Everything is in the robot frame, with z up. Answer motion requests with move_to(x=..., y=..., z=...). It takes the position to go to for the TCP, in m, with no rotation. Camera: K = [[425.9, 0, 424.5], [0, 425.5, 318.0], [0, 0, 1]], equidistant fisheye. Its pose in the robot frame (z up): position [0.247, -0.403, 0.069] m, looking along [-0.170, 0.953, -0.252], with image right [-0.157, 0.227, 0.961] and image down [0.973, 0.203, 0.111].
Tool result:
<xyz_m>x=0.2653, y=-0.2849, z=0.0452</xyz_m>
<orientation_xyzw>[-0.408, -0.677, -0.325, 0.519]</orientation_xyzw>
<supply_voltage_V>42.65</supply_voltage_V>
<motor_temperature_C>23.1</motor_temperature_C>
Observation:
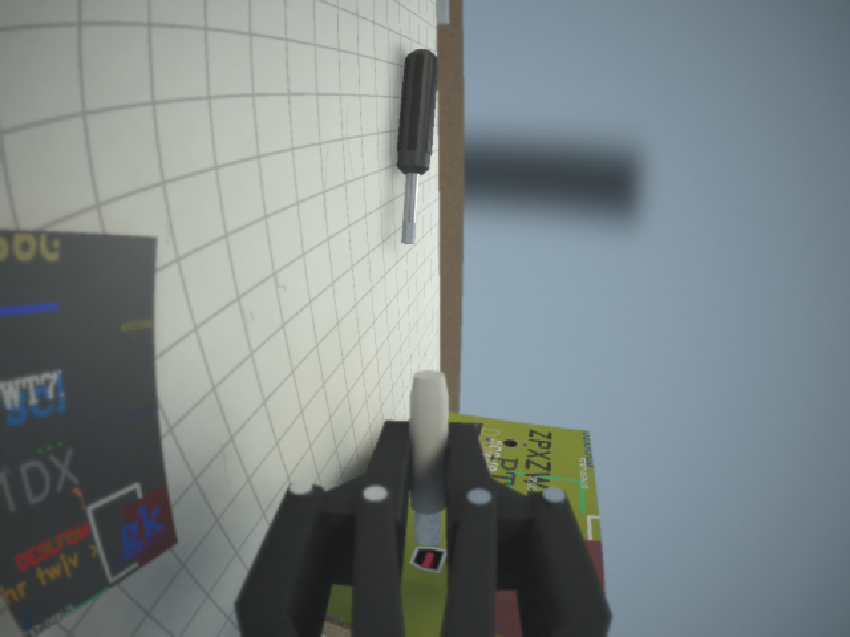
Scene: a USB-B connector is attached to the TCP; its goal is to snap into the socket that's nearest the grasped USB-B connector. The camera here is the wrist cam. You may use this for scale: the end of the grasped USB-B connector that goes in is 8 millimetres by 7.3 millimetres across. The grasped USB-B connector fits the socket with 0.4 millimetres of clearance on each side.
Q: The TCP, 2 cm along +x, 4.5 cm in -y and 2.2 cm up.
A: move_to(x=0.2853, y=-0.3299, z=0.0672)
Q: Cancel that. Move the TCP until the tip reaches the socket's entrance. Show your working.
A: Now at x=0.2653, y=-0.2849, z=0.0452
Move by x=0.0085, y=0.0049, z=0.0005
x: 0.2653 + 0.0085 = 0.2738
y: -0.2849 + 0.0049 = -0.2800
z: 0.0452 + 0.0005 = 0.0457
So: move_to(x=0.2738, y=-0.2800, z=0.0457)
